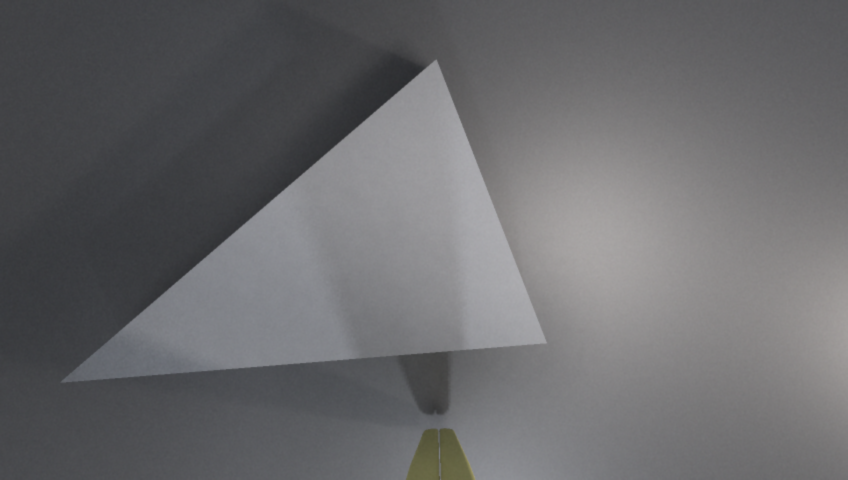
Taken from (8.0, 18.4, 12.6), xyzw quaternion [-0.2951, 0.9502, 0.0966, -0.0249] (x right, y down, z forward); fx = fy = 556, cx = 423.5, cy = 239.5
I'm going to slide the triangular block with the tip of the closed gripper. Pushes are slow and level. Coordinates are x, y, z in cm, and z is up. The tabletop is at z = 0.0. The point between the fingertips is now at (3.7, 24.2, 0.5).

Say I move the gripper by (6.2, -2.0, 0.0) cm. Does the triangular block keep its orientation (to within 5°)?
No

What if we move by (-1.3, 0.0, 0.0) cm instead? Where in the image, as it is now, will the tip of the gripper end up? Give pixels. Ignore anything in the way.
(484, 466)

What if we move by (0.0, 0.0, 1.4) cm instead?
(440, 473)

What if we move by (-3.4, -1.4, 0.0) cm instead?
(589, 468)
